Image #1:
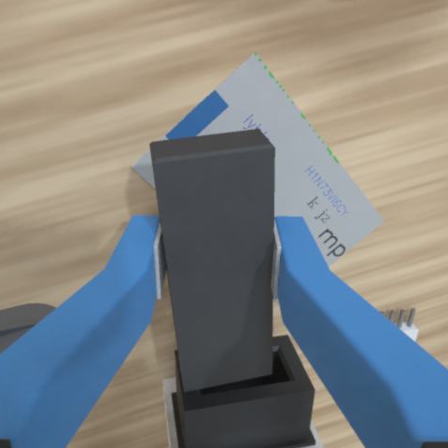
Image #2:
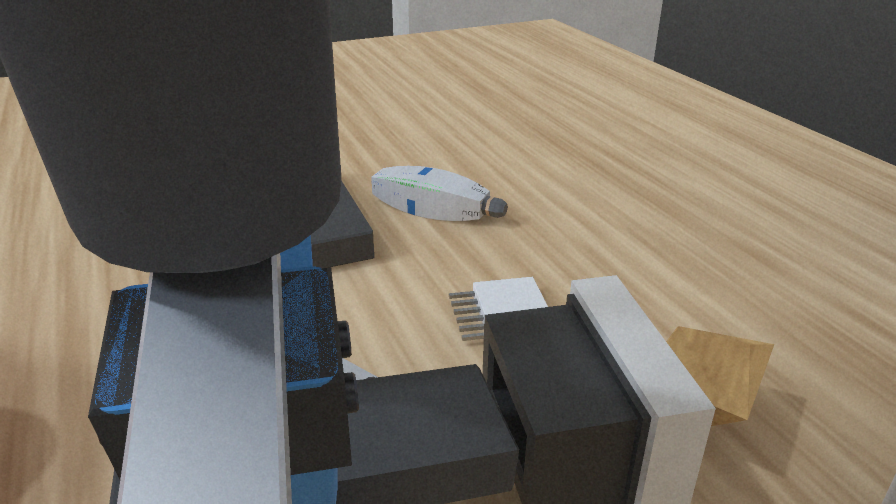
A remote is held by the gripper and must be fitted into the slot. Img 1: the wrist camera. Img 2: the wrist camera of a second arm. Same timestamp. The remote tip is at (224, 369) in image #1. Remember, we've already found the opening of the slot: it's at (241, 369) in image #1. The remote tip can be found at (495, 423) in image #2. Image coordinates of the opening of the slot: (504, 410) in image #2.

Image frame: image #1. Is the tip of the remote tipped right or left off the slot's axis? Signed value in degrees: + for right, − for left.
3.1

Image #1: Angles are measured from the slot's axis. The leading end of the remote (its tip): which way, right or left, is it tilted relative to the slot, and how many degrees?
Right, 3.1°

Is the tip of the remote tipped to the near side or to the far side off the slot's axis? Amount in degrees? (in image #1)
far side, 4.5 degrees

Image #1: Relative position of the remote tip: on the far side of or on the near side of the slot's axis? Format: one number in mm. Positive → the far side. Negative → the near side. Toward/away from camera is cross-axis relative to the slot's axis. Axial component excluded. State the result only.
-4.8

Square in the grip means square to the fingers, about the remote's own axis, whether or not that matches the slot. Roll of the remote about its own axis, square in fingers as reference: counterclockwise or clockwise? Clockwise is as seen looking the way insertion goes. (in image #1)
counterclockwise
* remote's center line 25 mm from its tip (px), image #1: (221, 316)
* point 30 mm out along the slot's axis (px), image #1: (243, 302)
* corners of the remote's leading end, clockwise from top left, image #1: (181, 364), (259, 349), (269, 374), (186, 391)
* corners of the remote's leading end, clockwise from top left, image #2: (479, 367), (519, 449), (513, 485), (475, 401)
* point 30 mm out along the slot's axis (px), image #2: (388, 428)
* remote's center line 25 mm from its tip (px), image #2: (395, 439)
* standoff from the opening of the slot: 4.4 mm
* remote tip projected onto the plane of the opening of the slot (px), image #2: (512, 421)
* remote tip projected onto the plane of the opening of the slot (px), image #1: (224, 378)

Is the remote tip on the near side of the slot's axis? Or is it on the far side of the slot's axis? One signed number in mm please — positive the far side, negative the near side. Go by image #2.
-7.1
